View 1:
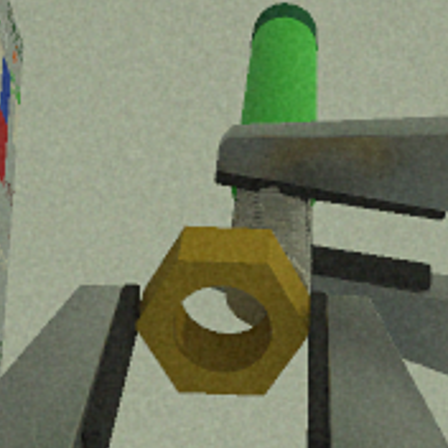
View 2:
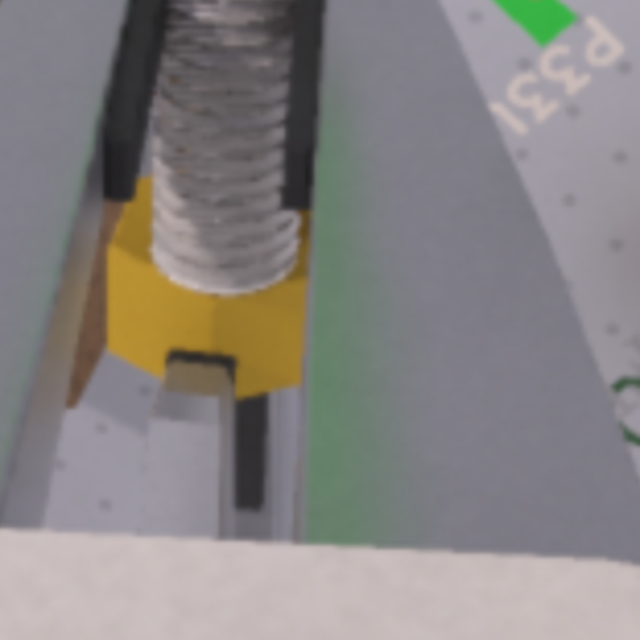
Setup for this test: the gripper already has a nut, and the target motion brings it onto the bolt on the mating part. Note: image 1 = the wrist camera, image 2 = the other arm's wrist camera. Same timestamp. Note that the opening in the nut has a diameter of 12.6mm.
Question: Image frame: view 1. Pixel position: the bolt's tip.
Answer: (267, 292)
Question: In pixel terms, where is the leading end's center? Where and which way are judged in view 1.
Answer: (227, 292)
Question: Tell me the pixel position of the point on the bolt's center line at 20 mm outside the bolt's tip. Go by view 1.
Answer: (262, 371)
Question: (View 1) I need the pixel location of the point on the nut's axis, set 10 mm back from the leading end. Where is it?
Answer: (222, 329)
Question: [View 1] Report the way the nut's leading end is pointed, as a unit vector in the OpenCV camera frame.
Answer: [0.02, -0.48, 0.88]
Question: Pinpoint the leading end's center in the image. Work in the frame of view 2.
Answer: (236, 222)
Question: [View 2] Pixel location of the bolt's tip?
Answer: (224, 256)
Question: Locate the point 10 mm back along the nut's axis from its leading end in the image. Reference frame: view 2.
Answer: (232, 323)
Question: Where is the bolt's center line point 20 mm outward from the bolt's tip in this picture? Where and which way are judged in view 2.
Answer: (217, 457)
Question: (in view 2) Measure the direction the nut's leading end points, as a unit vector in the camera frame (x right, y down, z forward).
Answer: [0.05, -0.92, -0.40]
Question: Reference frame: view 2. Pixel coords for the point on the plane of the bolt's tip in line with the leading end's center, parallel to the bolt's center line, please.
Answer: (236, 221)
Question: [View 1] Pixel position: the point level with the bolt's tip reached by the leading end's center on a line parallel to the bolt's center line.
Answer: (227, 291)
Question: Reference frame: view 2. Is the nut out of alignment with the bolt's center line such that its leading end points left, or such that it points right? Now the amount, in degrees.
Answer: 0°
